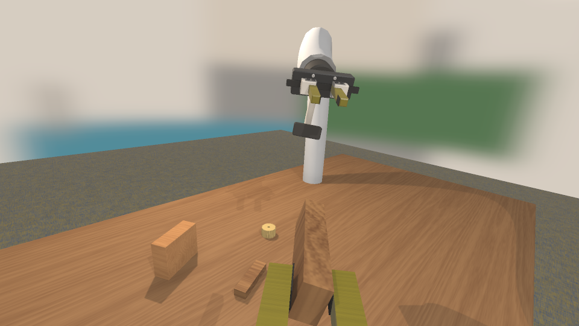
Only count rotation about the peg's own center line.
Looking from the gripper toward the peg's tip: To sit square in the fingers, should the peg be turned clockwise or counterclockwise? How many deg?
Counterclockwise, 14.5°

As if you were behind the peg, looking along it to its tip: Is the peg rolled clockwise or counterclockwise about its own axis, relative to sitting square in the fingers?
Clockwise
